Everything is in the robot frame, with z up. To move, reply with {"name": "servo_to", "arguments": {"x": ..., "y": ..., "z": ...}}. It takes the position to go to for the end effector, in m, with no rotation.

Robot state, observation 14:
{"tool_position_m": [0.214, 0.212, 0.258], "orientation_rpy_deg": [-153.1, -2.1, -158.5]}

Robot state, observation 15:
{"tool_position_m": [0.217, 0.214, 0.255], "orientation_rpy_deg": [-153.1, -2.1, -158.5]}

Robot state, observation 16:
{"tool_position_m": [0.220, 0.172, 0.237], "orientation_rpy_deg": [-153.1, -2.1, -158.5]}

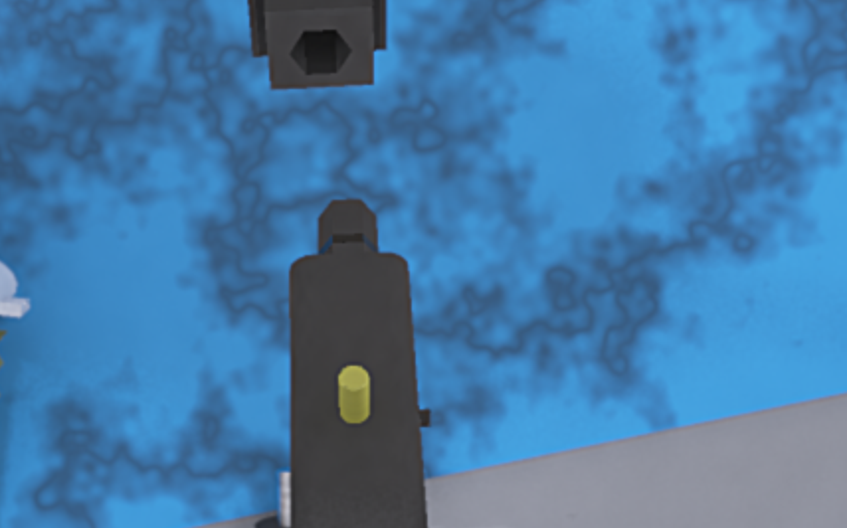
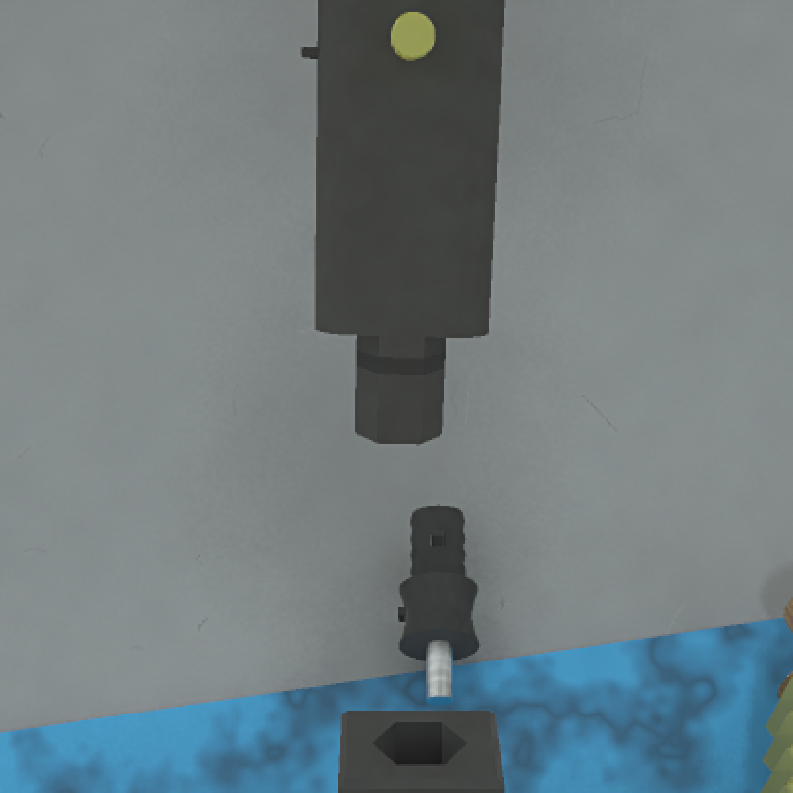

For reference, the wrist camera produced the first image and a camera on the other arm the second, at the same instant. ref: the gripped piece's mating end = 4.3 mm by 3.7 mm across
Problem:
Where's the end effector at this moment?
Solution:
[0.220, 0.172, 0.237]
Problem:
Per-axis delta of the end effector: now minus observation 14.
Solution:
[0.006, -0.040, -0.021]
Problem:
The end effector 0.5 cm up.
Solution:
{"name": "servo_to", "arguments": {"x": 0.220, "y": 0.172, "z": 0.242}}
